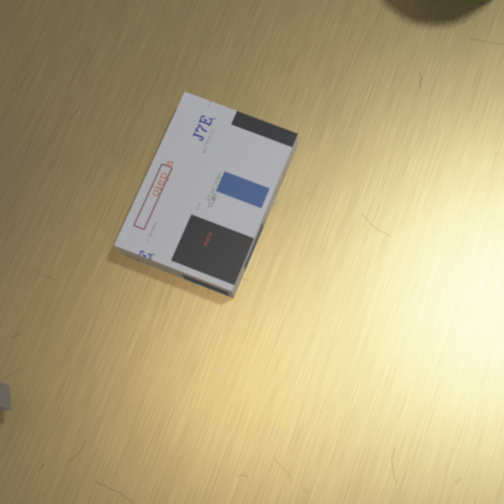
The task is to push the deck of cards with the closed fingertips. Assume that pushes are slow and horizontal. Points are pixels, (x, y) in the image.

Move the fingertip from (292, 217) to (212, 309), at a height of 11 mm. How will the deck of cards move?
It slides, and turns clockwise by about 10° (seen from above).
